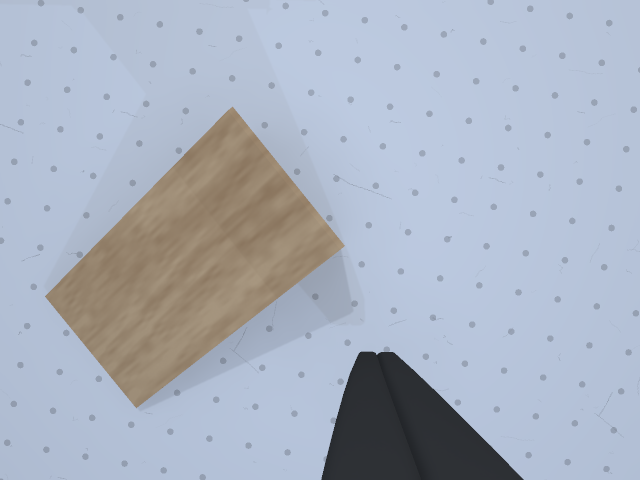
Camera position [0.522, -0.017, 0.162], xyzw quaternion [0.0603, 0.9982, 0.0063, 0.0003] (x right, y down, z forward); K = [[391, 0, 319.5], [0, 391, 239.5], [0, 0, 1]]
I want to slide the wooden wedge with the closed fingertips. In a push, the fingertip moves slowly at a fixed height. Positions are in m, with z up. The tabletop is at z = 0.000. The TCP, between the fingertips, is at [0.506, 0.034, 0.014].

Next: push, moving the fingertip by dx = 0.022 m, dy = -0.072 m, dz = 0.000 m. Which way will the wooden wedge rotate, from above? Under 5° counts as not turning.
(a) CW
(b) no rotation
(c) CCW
c

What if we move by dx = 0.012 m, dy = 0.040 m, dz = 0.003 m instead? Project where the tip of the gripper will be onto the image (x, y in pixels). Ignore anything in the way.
[358, 475]

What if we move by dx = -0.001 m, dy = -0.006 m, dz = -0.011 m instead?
[373, 340]
